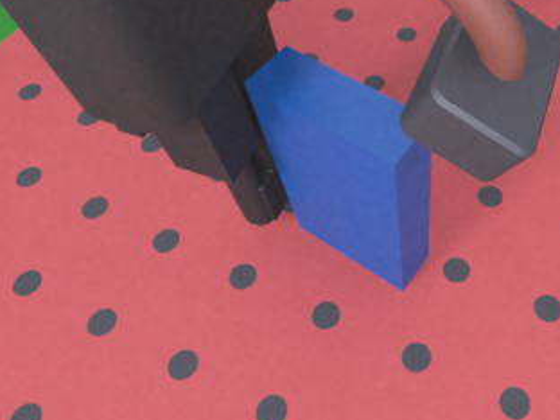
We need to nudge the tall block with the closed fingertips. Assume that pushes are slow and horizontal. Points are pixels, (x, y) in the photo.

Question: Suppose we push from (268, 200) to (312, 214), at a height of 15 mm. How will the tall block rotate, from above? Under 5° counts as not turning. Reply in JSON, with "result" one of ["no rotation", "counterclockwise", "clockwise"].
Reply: {"result": "no rotation"}
